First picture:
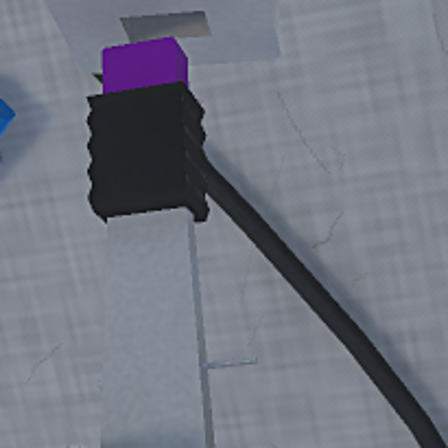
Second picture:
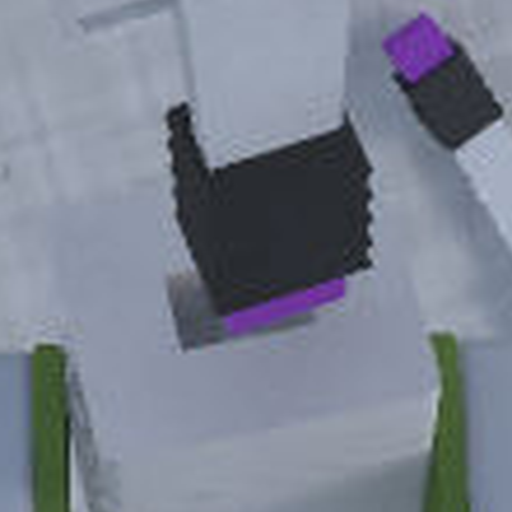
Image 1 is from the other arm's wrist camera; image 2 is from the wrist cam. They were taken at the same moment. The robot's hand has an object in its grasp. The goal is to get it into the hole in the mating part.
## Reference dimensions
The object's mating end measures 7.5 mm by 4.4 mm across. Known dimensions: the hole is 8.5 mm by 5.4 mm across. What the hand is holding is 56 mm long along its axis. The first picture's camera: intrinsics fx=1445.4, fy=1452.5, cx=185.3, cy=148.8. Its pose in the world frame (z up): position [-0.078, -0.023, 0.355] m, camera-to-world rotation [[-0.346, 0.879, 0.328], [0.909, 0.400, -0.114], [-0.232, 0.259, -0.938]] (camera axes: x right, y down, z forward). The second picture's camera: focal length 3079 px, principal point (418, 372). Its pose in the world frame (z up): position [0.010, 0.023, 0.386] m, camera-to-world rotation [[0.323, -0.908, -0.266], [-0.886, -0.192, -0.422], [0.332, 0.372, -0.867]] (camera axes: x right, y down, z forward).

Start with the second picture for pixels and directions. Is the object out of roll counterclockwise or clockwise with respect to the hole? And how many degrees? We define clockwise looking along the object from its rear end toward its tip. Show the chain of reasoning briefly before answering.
Across its tip, its midline runs from (218, 308) to (333, 270)
Matched to the hole, that would run from (215, 302) to (335, 276)
So it's rolled about 7° counterclockwise
=> 7 deg counterclockwise

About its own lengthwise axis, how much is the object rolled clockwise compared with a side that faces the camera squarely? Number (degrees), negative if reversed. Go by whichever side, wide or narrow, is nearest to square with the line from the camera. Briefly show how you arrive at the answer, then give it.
Across its tip, its midline runs from (218, 308) to (333, 270)
Square to the camera, that would run from (214, 292) to (337, 286)
So it's rolled about 18° counterclockwise
=> -18

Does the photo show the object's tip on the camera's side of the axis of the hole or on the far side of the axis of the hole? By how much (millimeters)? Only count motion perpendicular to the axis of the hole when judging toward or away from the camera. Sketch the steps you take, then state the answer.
The second picture: tip at (276, 289), hole at (239, 299)
The first picture: tip at (144, 50), hole at (166, 26)
Let g be the gap along the axis, d the offset away from the second picture's camera, and s the offset to the right in the second picture
s ≈ 2.2 mm
In the second picture it looks 0.6 mm out along the axis: 0.49 g + 0.87 d - 0.01 s = 0.6
In the first picture it looks 2.4 mm out along the axis: 0.88 g + 0.47 d - 0.03 s = 2.4
Solving: g = 3.5 mm, d = -1.2 mm
=> 1.2 mm to the camera's side

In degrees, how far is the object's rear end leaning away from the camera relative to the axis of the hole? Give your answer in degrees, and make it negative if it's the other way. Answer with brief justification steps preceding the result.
If it were straight, the object would be seen about 30° from end-on
It's seen about 30° from end-on
Its rear end leans 30 - 30 = 0°
=> 0

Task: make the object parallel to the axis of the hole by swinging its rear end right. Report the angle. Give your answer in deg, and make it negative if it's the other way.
2

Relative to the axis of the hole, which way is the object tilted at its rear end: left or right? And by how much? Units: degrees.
2 deg left
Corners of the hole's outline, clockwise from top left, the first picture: (119, 17), (203, 10), (212, 35), (130, 42)
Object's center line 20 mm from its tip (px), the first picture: (151, 243)
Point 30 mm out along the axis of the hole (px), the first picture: (165, 315)
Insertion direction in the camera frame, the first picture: [0.00, -0.92, 0.39]
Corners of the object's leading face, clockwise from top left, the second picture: (205, 279), (320, 241), (346, 298), (230, 338)
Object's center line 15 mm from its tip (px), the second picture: (268, 154)
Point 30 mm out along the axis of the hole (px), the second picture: (240, 21)
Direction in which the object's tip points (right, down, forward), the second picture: [-0.01, 0.48, 0.88]
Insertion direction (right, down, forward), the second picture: [-0.05, 0.47, 0.88]
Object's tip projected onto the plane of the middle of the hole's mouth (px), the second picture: (275, 316)
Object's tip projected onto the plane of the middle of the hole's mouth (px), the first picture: (145, 20)

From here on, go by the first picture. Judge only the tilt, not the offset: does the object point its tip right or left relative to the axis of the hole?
Left

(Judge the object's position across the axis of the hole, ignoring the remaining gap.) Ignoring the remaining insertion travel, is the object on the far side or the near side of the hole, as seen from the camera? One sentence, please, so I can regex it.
It is on the near side.

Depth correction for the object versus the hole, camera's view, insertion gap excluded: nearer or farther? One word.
farther
